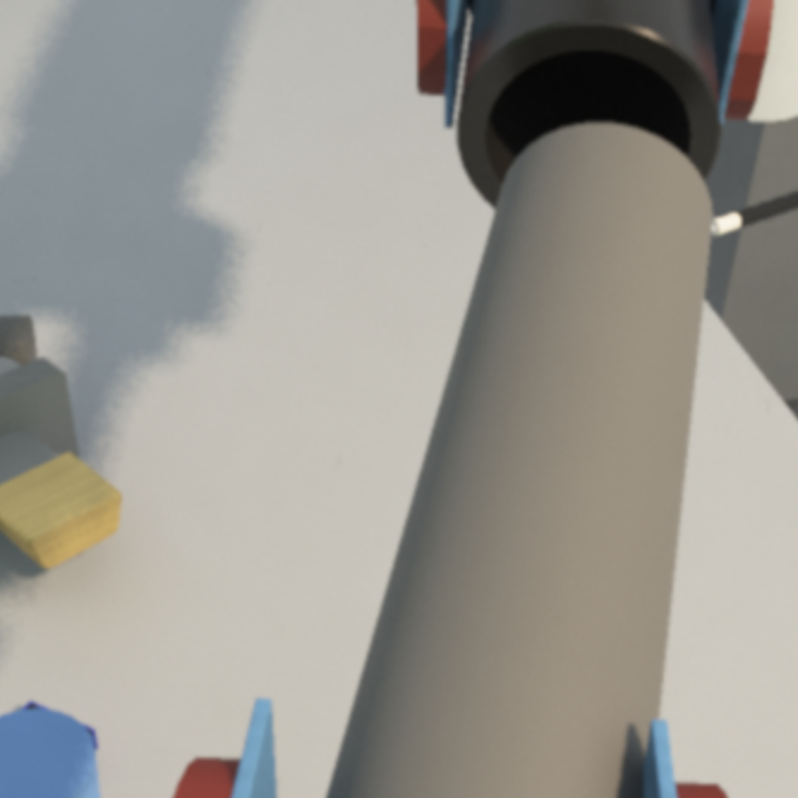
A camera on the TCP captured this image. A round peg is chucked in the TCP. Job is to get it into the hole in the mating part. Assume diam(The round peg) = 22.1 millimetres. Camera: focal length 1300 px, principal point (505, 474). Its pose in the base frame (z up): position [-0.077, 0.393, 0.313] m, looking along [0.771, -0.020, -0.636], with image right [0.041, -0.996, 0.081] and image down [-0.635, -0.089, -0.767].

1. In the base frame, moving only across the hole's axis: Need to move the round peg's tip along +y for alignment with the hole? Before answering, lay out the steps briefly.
Move right ≈ -2.0 mm, along [-0.02, -0.99, 0.11]
Move to the far side ≈ -0.1 mm, along [0.18, -0.11, -0.98]
y: -2.0 × -0.99 + -0.1 × -0.11 = 2.0 mm
Answer: yes
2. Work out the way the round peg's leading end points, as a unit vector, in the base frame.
[0.98, -0.12, 0.16]
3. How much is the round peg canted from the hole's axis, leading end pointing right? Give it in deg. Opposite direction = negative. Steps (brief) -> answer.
Leading end at (604, 215)
50 mm back along its center line: (528, 603)
If it were straight, that would be at (601, 620)
The difference has a component of 72.2 px left
At about 12.78 px/mm, that's 72.2 / 12.78 = 5.6 mm
Its rear end leans asin(5.6 / 50) = 6° that way, so its leading end points right
Answer: 6
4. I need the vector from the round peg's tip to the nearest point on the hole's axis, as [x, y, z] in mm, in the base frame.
[0.0, 2.0, -0.1]
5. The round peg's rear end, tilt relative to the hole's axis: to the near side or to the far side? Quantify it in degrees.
near side, 2 degrees
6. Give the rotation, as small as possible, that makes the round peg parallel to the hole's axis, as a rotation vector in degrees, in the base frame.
[-1, -1, 7]
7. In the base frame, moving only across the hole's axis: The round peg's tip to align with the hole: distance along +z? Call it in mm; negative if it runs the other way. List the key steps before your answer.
Move right ≈ -2.0 mm, along [-0.02, -0.99, 0.11]
Move to the far side ≈ -0.1 mm, along [0.18, -0.11, -0.98]
z: -2.0 × 0.11 + -0.1 × -0.98 = -0.1 mm
Answer: -0.1
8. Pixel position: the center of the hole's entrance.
(587, 141)
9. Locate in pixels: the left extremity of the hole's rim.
(485, 141)
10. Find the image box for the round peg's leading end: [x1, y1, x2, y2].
[500, 123, 712, 298]
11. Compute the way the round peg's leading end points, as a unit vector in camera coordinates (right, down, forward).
[0.17, -0.74, 0.66]
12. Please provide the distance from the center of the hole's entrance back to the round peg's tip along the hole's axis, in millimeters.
12.8 mm
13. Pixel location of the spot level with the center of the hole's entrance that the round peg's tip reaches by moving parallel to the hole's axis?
(605, 142)
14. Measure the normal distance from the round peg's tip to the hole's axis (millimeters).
2.0 mm
